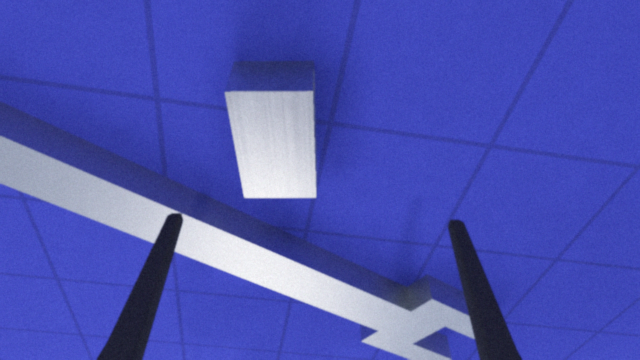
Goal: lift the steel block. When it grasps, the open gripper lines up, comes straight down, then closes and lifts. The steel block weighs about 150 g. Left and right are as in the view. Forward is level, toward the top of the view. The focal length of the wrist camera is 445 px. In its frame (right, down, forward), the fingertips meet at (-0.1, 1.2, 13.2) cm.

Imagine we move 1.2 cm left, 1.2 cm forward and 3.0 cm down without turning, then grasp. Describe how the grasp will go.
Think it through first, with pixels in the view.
Open fingertips: (159, 124) and (400, 130)
Their height above the table: 0.9 cm
Way in: clear.
The fingers overlap it by 0.9 cm from their tips.
Width at the pads: 2.4 cm
Once gripped, the pads press on it head-on.
Weight: about 150 g
Center of mass: (277, 133), 0.3 cm horizontally from the middle of where it's gripped
The pads can hold that.
Answer: It's held firmly, and lifts cleanly.

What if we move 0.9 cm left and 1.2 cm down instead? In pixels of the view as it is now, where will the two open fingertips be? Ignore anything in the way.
(161, 188) and (411, 194)
